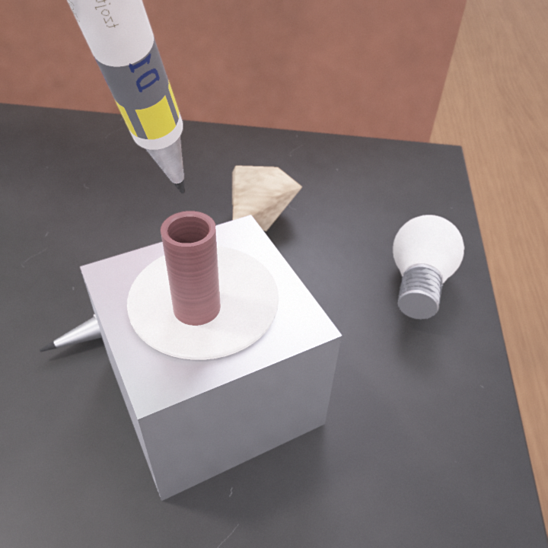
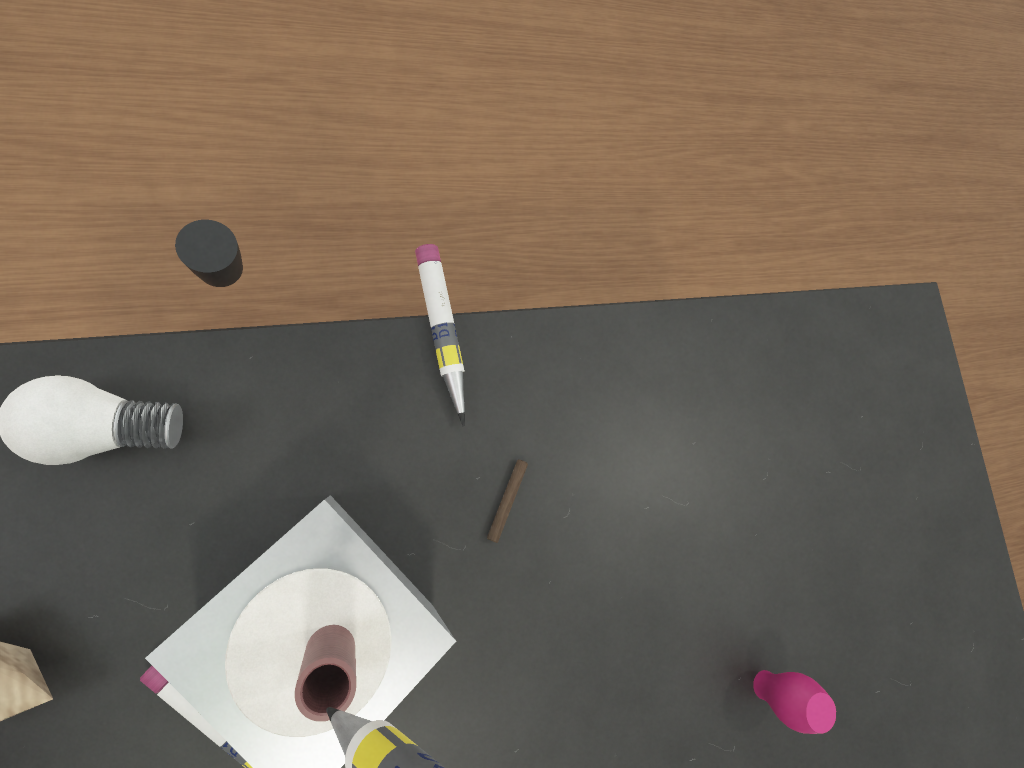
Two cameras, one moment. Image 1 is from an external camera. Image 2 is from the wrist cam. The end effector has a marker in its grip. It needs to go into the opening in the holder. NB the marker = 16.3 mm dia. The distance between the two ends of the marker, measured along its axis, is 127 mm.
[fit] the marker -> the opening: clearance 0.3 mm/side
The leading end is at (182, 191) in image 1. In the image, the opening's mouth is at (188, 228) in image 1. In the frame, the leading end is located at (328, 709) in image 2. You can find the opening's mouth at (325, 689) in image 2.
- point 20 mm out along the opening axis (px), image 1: (183, 187)
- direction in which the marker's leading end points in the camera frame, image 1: [0.07, 0.41, 0.91]
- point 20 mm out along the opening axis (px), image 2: (323, 711)
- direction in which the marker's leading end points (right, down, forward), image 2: [-0.60, 0.14, 0.78]
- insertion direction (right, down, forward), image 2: [-0.27, 0.16, 0.95]
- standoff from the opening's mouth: 0.019 m
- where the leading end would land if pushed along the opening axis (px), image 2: (330, 688)
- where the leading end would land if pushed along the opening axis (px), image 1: (187, 231)

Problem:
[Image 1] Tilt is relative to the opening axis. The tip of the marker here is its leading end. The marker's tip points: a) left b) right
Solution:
b

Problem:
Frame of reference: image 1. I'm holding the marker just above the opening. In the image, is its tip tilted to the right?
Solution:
Yes

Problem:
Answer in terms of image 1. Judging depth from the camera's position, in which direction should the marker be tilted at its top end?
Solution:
Away from the camera's position

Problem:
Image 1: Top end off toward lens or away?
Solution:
toward

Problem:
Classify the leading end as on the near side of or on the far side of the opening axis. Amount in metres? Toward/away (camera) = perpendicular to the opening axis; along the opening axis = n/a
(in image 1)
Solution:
0.002 m to the near side

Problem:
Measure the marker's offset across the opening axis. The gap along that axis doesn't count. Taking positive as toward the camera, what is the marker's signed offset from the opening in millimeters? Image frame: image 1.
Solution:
+2 mm
